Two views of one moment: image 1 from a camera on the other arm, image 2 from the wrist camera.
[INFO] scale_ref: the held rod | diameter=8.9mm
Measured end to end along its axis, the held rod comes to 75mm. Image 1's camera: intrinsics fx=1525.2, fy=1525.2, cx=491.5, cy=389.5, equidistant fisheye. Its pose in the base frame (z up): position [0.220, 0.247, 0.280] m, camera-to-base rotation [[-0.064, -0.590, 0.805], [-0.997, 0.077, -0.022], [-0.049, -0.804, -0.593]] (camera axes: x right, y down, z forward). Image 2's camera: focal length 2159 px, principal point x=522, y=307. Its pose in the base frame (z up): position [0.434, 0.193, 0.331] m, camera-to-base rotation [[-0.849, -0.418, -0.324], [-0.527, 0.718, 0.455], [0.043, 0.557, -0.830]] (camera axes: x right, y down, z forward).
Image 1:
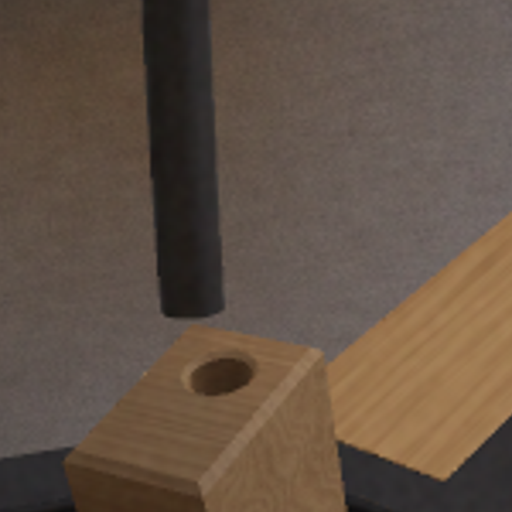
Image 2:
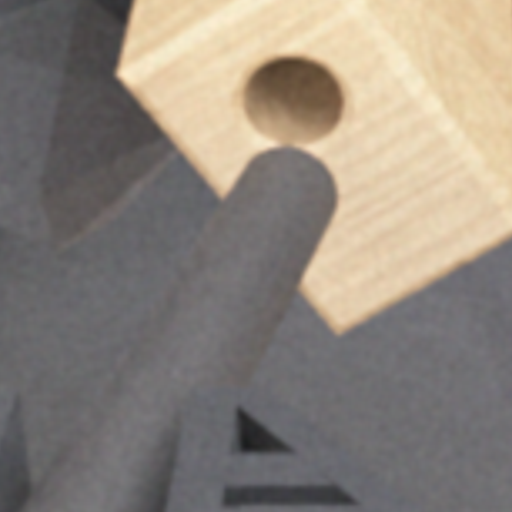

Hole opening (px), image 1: x=219, y=372
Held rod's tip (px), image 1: x=192, y=308
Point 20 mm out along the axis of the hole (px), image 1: x=197, y=251
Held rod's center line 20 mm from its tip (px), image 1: x=183, y=166
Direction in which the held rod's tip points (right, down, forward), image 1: [-0.01, 0.92, 0.40]
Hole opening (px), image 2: x=292, y=106
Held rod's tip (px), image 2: x=288, y=193
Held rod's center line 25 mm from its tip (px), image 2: x=221, y=310
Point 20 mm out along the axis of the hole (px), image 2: x=282, y=222
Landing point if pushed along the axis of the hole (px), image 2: x=294, y=127
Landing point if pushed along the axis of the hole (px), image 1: x=206, y=377

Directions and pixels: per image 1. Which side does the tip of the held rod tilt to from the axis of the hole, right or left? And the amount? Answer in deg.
Left, 6 degrees

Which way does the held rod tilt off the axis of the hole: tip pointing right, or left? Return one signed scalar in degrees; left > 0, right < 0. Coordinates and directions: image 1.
6

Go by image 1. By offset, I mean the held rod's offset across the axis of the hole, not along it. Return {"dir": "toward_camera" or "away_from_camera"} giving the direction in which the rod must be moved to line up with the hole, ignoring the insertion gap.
{"dir": "away_from_camera"}

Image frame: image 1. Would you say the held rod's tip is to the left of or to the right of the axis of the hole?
Left

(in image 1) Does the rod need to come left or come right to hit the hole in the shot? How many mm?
Right, 2 mm

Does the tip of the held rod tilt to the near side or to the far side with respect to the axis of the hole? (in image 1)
Near side

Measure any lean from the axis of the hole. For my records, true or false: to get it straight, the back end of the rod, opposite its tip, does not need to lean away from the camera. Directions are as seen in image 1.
True
